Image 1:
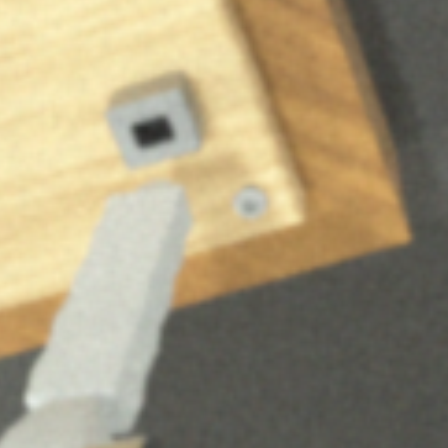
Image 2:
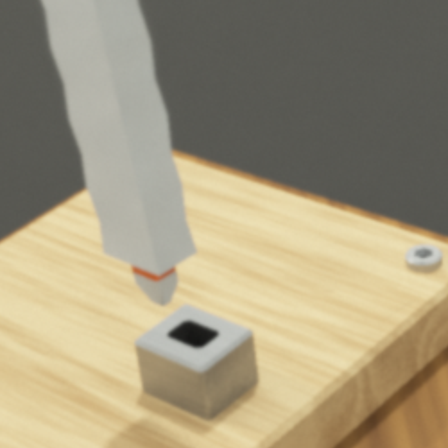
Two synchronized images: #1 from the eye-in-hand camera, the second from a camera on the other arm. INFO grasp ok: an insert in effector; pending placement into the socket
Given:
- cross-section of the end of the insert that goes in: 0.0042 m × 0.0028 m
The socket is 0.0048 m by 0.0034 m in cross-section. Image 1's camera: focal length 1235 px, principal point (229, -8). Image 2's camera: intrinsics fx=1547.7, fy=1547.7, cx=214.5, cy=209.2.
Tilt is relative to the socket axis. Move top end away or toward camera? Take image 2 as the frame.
toward

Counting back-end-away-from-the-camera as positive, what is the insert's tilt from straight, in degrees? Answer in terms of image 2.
4 degrees

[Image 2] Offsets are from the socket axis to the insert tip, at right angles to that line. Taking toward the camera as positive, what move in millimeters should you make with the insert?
-3 mm

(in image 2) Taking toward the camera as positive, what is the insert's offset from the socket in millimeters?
3 mm

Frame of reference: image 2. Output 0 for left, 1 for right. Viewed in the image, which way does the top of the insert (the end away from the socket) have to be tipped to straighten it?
1

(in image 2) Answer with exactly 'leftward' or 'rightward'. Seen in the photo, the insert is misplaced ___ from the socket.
leftward

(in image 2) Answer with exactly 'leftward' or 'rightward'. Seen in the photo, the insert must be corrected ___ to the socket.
rightward
